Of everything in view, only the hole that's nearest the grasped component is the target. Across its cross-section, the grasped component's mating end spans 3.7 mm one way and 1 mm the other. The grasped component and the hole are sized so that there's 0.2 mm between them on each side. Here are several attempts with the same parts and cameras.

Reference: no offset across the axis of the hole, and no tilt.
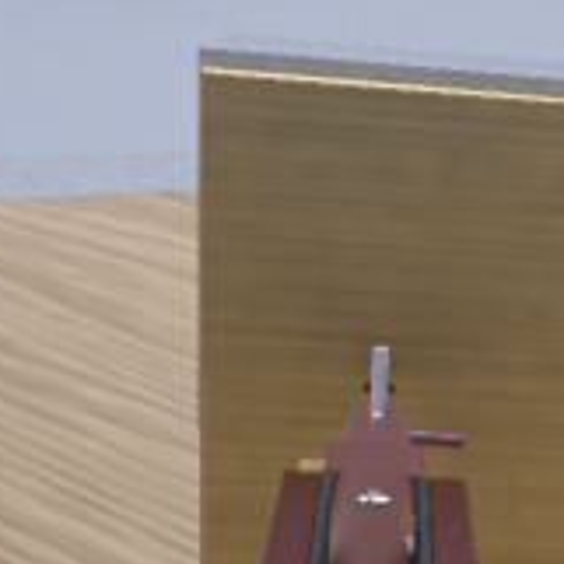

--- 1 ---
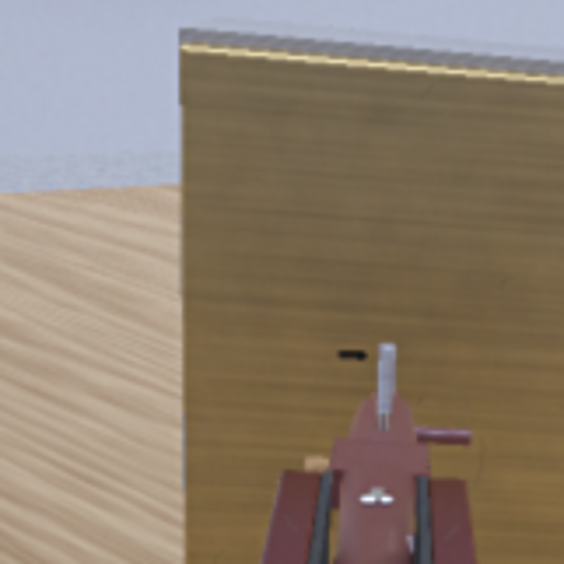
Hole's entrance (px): [352, 354]
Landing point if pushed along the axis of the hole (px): [388, 365]

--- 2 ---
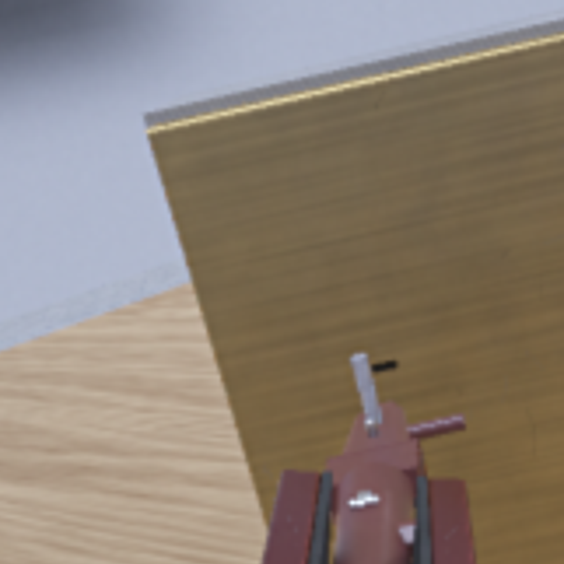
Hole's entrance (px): [384, 366]
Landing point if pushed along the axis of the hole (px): [383, 365]

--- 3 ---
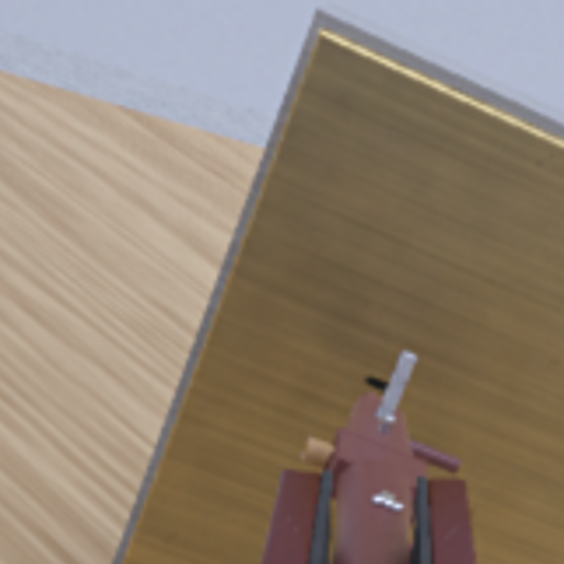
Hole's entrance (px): [379, 384]
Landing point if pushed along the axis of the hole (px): [379, 383]

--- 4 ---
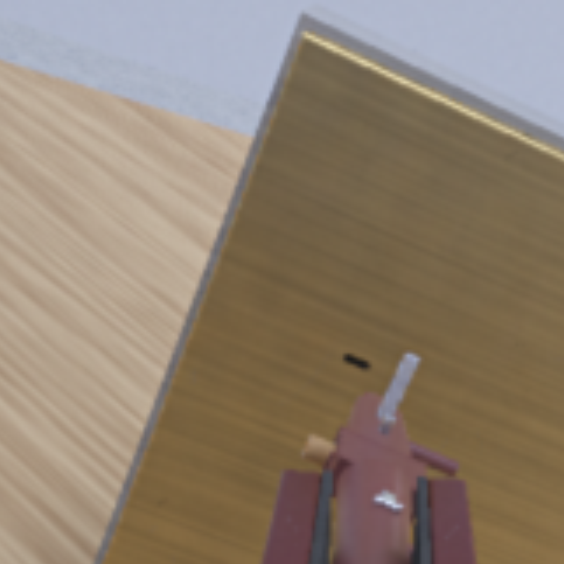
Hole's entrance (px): [357, 361]
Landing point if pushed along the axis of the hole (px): [380, 354]

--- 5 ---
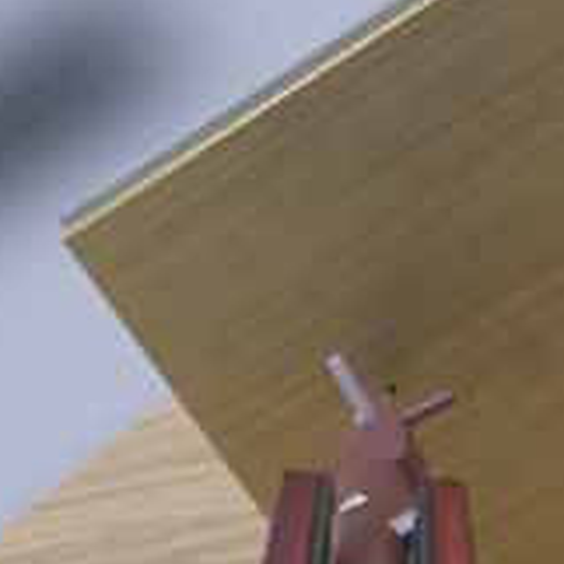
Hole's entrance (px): [383, 395]
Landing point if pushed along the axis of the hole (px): [379, 389]

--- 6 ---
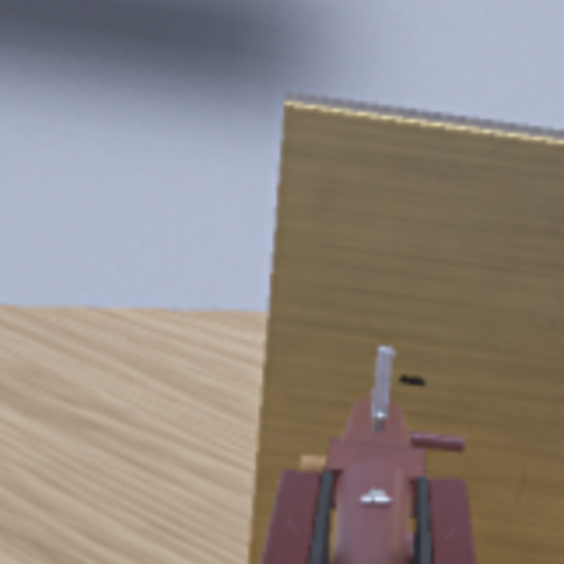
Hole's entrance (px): [412, 380]
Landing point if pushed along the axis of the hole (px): [404, 359]

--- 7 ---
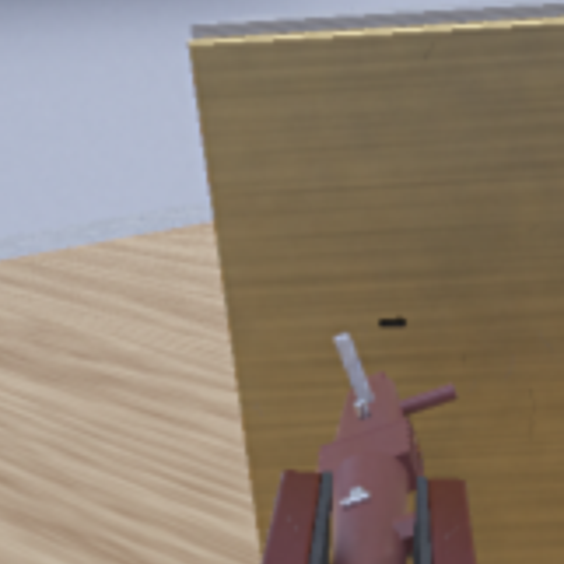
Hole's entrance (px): [392, 322]
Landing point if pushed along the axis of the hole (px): [386, 341]
